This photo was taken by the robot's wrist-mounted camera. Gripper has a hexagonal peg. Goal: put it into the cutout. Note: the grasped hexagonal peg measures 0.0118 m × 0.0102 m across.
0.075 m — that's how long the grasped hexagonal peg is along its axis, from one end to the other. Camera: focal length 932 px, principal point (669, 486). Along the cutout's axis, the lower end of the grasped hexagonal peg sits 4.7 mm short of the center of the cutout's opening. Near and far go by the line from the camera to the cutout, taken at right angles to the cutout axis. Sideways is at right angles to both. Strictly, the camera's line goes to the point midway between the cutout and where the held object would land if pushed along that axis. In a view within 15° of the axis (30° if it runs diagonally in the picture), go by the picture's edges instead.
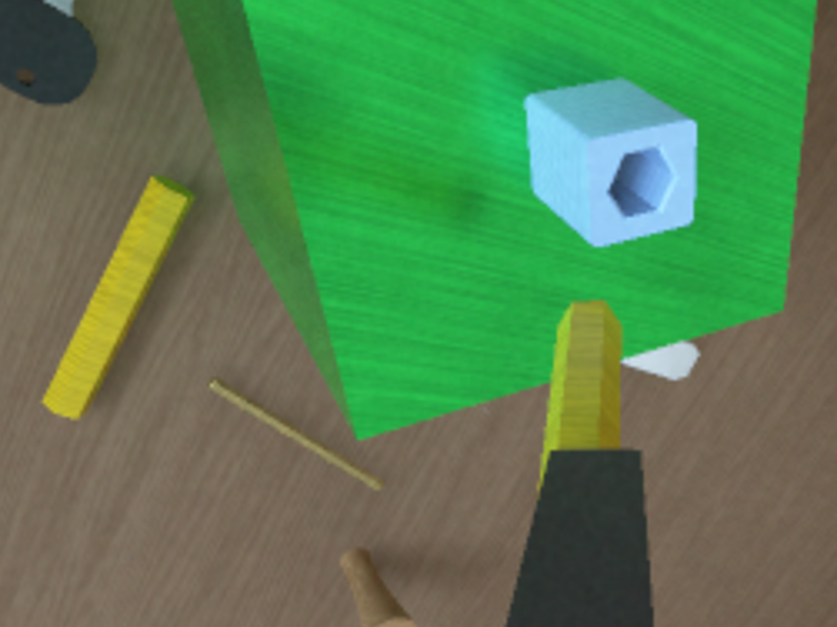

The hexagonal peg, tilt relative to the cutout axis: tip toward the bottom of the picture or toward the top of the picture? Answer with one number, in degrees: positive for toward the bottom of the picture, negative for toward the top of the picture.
-20
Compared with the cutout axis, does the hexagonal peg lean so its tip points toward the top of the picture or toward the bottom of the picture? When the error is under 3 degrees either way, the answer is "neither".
Up
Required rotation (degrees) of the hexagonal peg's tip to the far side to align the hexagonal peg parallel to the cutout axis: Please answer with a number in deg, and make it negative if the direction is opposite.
-21
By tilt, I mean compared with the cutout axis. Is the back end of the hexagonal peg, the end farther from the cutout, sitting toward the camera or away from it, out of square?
Toward the camera
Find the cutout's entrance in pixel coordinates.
(643, 184)
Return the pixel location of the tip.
(589, 325)
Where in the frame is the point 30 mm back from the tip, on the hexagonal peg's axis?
(583, 419)
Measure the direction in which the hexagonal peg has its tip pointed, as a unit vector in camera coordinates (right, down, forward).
[-0.03, -0.63, 0.77]
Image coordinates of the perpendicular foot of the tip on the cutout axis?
(656, 194)
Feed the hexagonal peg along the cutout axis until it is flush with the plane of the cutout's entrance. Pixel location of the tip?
(578, 314)
